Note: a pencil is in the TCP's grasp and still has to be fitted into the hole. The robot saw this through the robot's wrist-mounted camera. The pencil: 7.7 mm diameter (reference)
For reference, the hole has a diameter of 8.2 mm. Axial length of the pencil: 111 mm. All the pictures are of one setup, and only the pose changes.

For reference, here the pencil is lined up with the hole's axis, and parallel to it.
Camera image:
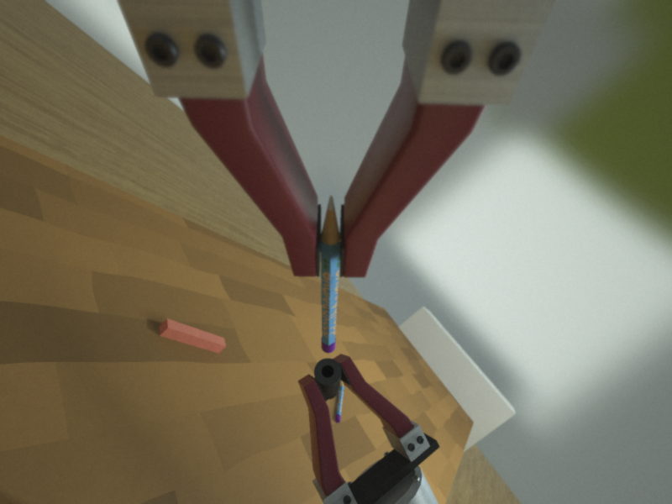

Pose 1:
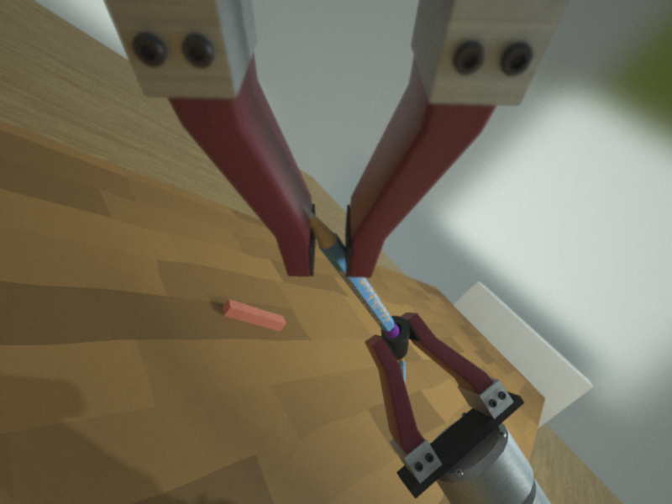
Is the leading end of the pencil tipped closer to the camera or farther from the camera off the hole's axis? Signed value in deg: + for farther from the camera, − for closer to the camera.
+4
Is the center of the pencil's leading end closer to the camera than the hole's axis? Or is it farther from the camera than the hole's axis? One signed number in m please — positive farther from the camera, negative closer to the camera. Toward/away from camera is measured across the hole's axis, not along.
-0.0116
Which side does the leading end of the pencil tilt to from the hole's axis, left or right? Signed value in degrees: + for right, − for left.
+14
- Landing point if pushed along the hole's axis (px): (392, 346)
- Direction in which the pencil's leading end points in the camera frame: [0.38, 0.51, 0.77]

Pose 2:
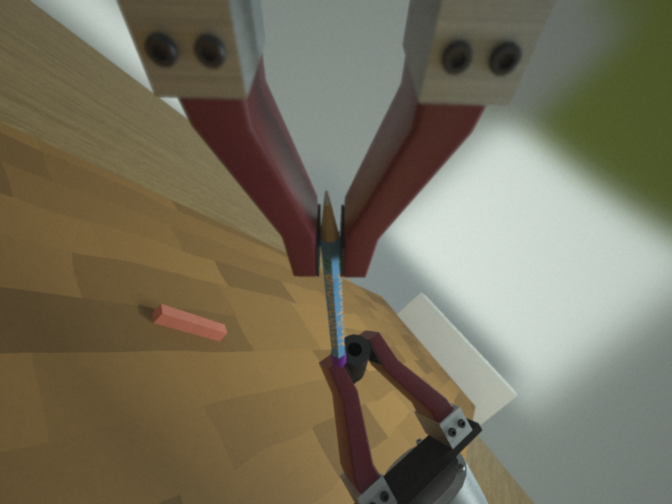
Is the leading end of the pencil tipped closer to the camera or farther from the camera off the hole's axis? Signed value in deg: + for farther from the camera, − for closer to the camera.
-6
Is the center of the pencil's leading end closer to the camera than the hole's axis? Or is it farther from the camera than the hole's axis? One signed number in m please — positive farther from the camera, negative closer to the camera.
-0.0086
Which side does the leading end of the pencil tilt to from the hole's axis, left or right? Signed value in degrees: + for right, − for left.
+5
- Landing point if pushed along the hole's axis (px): (338, 362)
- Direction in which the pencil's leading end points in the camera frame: [0.05, 0.69, 0.72]

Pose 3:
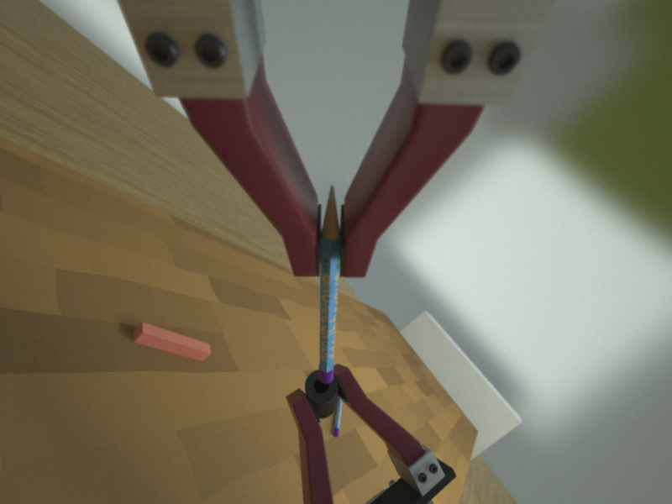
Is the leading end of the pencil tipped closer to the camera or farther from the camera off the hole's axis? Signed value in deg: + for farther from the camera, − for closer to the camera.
-11
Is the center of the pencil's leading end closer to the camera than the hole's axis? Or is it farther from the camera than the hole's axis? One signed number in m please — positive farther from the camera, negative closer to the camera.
+0.0016
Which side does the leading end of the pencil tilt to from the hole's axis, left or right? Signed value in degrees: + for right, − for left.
-1
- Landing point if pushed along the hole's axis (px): (325, 382)
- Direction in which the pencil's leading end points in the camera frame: [-0.03, 0.76, 0.64]

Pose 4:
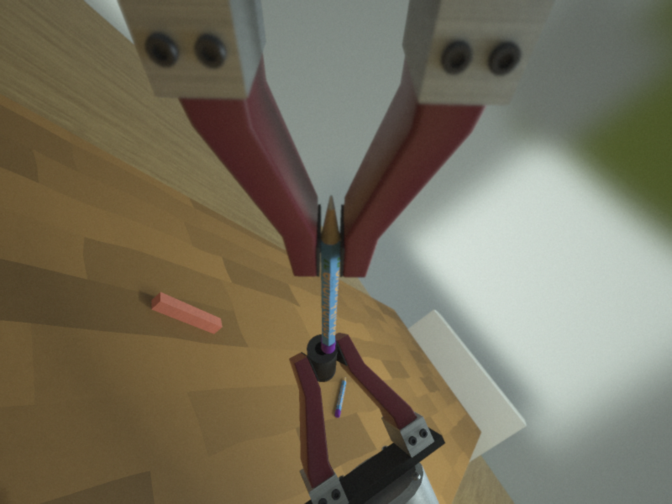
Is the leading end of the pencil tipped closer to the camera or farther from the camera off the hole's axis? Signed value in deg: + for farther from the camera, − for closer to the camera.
0
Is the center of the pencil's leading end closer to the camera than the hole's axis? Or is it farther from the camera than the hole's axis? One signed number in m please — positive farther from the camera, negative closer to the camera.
-0.0026
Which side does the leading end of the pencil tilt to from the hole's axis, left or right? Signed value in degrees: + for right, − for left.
0
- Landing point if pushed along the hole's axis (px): (328, 352)
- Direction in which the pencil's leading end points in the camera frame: [-0.02, 0.62, 0.79]

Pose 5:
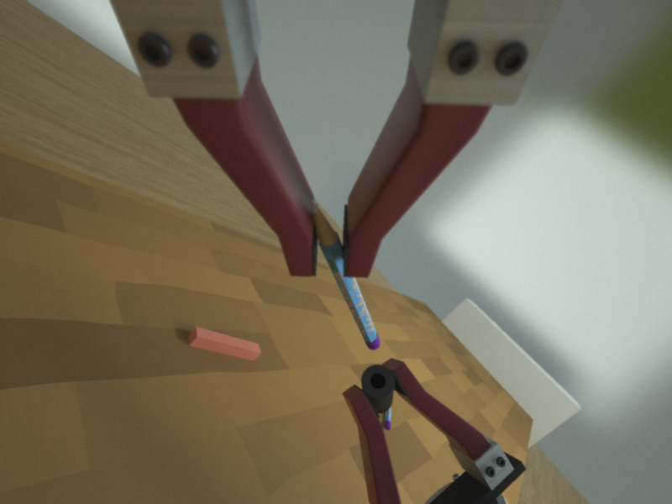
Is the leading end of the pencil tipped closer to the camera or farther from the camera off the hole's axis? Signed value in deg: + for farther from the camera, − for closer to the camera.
+1
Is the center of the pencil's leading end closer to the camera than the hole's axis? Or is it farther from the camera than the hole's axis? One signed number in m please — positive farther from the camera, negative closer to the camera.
+0.0183
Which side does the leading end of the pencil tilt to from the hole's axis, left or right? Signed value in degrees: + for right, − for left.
+9
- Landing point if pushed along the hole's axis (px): (373, 347)
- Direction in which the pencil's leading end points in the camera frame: [0.26, 0.59, 0.77]

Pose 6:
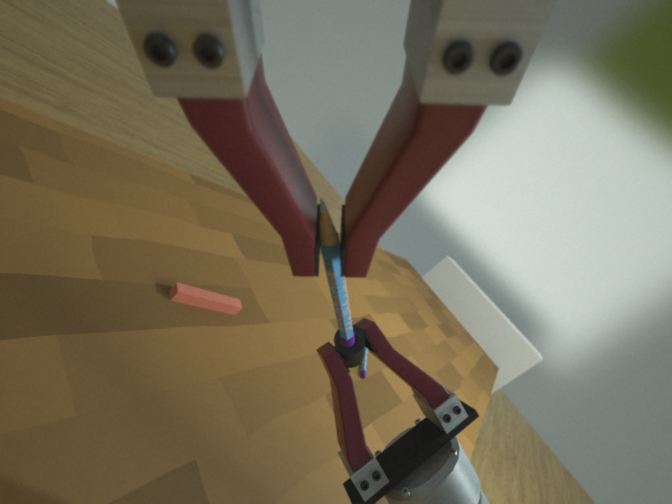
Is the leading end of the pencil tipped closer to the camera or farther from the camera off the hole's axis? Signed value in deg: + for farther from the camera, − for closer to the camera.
-6
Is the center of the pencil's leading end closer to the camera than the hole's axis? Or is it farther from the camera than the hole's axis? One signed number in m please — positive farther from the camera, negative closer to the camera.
-0.0010
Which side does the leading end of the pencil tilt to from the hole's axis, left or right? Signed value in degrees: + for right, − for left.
+3
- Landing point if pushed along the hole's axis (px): (348, 341)
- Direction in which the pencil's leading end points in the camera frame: [0.11, 0.58, 0.81]

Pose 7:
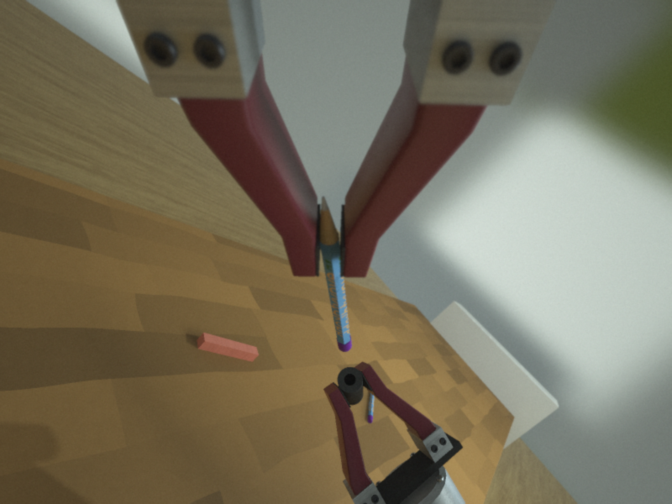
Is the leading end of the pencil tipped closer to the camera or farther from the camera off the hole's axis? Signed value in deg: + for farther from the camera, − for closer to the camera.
0
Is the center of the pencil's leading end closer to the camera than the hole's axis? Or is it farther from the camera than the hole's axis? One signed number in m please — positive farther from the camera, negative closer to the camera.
0.0000
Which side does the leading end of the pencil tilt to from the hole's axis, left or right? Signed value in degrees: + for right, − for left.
0
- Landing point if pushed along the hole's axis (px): (349, 379)
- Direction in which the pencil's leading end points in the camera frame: [0.08, 0.61, 0.79]
